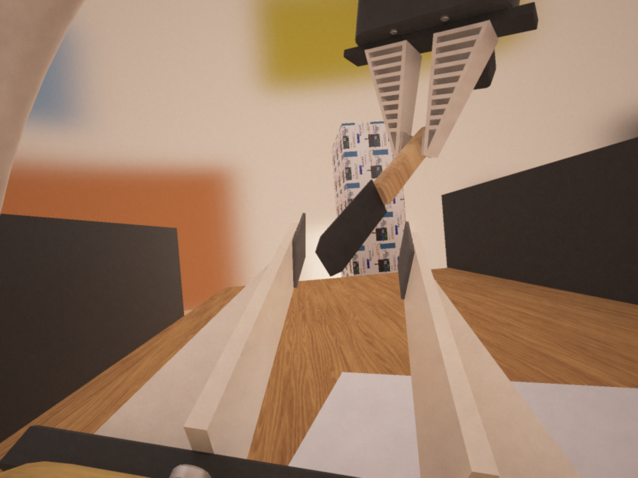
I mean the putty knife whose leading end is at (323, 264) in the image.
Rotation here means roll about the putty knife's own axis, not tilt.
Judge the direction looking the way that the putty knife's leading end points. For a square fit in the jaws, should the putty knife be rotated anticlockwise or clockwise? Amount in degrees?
Anticlockwise, 14°
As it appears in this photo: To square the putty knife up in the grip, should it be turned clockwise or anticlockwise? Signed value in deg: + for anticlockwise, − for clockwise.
-14
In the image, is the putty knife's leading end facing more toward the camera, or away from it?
Toward
